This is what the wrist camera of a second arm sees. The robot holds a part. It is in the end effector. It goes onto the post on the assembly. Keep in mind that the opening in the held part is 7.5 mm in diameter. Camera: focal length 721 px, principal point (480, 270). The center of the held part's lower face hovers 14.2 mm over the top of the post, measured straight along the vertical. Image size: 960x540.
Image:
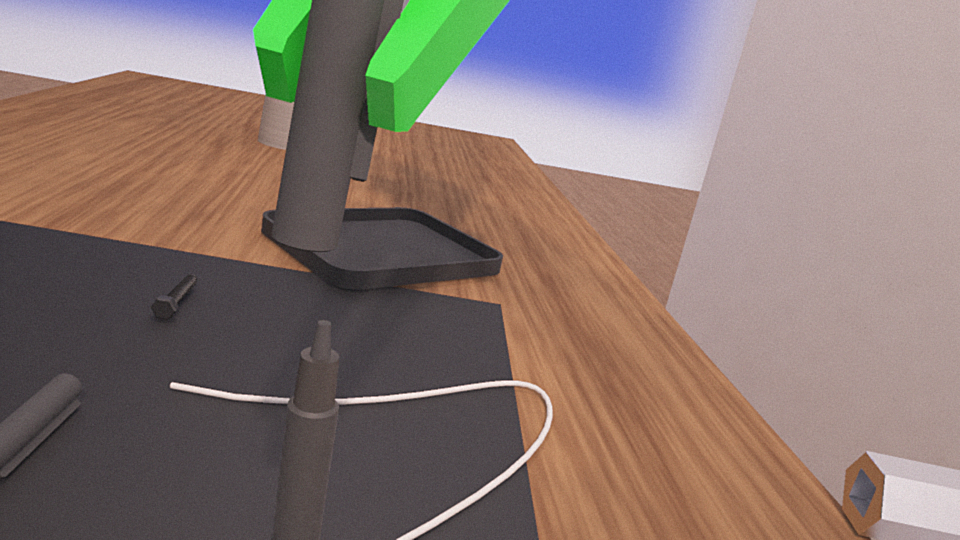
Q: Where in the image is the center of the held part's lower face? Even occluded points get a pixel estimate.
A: (304, 241)
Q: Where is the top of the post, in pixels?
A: (324, 322)
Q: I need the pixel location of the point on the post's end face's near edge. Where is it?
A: (324, 325)
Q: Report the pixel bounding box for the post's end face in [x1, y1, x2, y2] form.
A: [318, 320, 331, 325]
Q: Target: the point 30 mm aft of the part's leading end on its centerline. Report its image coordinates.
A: (343, 33)
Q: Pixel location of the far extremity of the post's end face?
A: (324, 320)
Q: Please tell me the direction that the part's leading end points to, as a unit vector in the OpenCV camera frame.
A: [-0.24, 0.93, 0.27]
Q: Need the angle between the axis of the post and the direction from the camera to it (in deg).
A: 65°
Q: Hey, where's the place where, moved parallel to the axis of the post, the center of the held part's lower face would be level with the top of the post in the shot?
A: (294, 329)
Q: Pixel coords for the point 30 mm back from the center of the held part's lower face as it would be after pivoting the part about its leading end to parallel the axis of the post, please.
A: (329, 30)
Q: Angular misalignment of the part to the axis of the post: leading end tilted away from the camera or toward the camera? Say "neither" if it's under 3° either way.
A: neither
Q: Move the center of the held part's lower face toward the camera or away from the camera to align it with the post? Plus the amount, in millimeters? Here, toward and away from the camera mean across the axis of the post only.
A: Away, 3.5 mm
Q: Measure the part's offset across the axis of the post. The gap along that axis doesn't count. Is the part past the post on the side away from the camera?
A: No
